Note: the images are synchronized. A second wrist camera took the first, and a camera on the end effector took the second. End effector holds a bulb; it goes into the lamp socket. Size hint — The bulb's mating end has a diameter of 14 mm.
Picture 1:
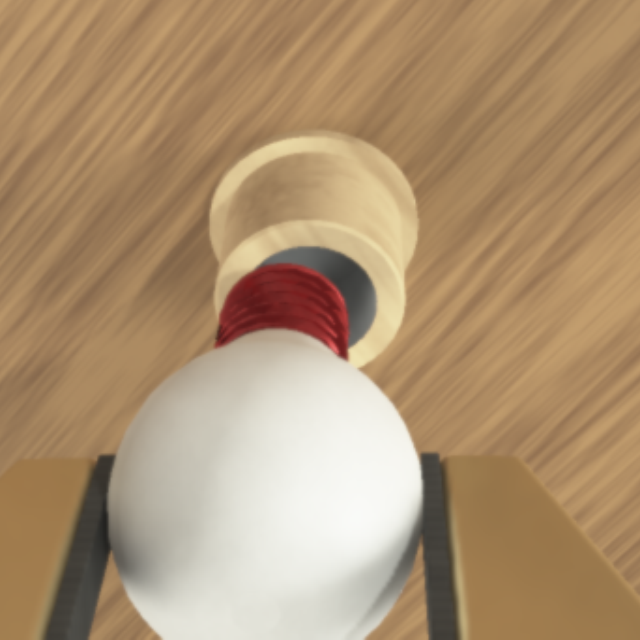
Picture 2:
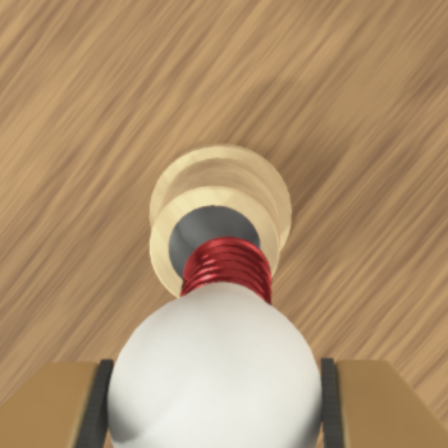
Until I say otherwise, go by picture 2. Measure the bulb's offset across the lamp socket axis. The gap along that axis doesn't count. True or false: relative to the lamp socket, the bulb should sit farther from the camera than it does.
False
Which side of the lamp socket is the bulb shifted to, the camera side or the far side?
The far side, 1.5 mm.
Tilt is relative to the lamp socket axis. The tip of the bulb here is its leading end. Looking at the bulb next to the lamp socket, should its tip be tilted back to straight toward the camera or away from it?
Its tip should be tilted back away from the camera.
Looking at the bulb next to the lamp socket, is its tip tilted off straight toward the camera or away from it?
Its tip is tilted off toward the camera.
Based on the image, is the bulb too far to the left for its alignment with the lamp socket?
No
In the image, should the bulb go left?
Yes
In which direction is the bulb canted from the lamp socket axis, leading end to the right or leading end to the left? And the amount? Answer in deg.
1° left
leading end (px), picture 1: (284, 318)
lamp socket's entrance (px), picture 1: (309, 303)
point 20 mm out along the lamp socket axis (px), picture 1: (303, 427)
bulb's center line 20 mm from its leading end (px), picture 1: (273, 429)
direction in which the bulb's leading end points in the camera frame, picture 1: [0.01, -0.28, 0.96]
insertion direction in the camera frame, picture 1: [0.01, -0.38, 0.92]
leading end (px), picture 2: (228, 274)
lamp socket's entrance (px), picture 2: (214, 249)
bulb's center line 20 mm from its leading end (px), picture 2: (220, 351)
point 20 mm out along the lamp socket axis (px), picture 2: (204, 306)
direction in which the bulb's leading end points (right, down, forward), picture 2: [0.01, -0.28, 0.96]
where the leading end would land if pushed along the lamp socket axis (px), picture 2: (229, 260)
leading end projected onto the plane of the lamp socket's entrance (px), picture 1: (287, 289)
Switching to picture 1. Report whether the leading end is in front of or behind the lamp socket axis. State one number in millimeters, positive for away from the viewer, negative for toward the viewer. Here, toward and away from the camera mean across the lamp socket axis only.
-1.7
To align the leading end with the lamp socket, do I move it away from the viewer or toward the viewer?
away
